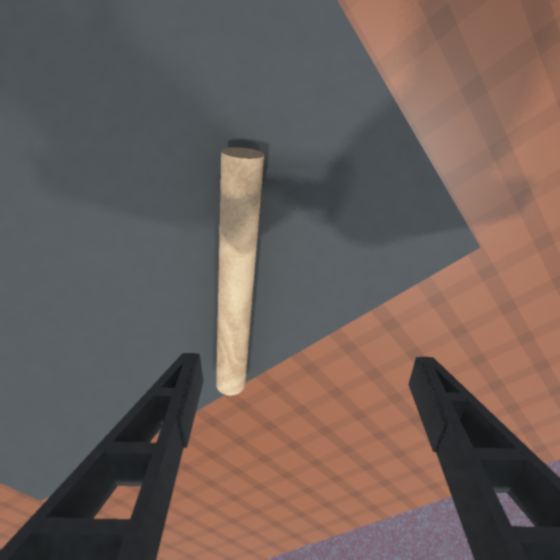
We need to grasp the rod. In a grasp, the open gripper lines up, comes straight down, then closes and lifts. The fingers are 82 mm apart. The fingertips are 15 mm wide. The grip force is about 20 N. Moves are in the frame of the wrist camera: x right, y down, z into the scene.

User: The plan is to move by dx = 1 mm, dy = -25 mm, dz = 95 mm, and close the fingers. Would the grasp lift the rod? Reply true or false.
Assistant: false

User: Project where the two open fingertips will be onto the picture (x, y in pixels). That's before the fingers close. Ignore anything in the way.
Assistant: [234, 293] and [360, 295]

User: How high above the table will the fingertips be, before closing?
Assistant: 8 mm

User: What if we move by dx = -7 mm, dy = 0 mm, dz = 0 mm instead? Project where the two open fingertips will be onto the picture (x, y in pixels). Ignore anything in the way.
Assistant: [183, 367] and [393, 370]

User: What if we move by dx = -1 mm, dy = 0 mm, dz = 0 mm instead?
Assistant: [198, 367] and [408, 370]

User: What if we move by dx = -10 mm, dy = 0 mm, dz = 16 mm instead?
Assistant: [186, 358] and [374, 361]

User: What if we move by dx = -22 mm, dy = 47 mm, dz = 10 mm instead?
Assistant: [153, 473] and [349, 477]

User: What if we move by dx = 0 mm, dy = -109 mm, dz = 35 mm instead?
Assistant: [217, 126] and [385, 128]

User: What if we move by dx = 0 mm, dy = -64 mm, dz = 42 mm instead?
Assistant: [219, 222] and [381, 224]

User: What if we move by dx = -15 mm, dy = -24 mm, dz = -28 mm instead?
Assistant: [136, 313] and [396, 317]

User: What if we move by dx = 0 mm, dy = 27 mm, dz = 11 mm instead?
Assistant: [207, 426] and [402, 429]
